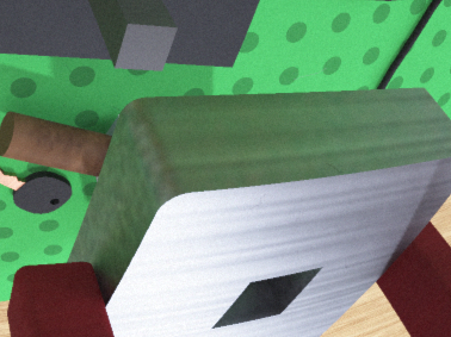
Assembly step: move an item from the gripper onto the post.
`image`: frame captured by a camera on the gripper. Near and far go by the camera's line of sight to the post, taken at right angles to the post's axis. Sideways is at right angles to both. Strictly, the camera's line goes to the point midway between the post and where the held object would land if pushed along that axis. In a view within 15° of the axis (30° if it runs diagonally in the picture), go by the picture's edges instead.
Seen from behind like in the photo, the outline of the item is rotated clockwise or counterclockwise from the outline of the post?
counterclockwise
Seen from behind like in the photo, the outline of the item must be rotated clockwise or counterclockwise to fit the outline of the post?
clockwise
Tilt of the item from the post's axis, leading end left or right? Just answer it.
left
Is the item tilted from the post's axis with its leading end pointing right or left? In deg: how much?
left, 3 deg
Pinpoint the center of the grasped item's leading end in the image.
x=234, y=223
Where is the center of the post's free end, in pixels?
x=145, y=48
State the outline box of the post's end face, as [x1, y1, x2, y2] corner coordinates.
[114, 23, 177, 71]
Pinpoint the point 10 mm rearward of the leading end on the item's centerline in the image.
x=264, y=294
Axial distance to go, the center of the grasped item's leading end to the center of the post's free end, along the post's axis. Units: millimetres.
35.4 mm
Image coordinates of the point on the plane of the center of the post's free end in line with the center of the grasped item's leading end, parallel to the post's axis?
x=158, y=46
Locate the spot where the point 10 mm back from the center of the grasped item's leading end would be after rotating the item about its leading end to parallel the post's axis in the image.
x=260, y=295
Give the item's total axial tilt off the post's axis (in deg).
3 deg
